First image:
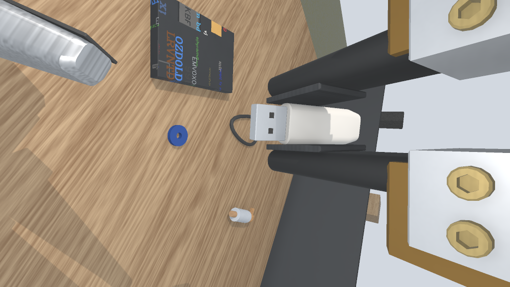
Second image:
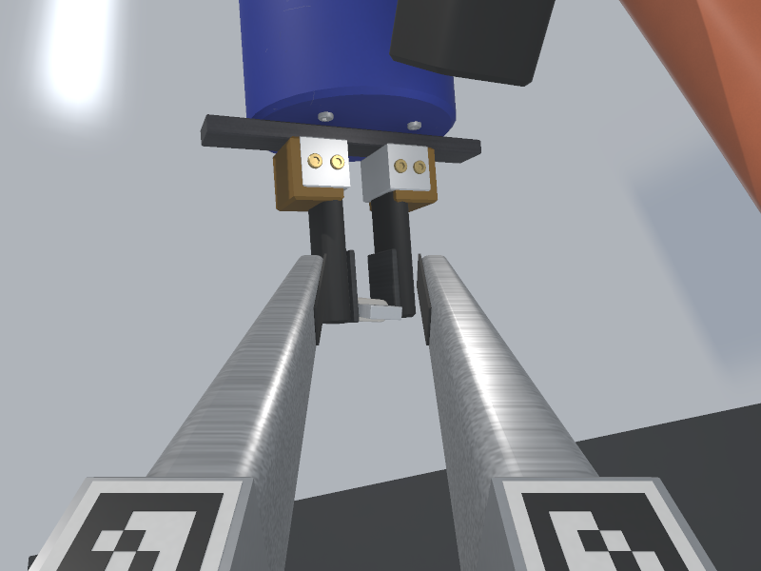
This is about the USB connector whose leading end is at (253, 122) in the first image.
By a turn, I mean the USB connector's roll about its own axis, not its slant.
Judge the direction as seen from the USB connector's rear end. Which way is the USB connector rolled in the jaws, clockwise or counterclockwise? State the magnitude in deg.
6 deg counterclockwise

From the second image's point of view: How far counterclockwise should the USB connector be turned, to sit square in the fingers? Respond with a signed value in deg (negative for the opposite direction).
6

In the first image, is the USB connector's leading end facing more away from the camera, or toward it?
toward

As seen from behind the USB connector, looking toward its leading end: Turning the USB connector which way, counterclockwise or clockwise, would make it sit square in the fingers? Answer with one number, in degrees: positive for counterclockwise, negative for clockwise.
-6

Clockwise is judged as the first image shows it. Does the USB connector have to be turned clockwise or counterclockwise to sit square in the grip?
counterclockwise
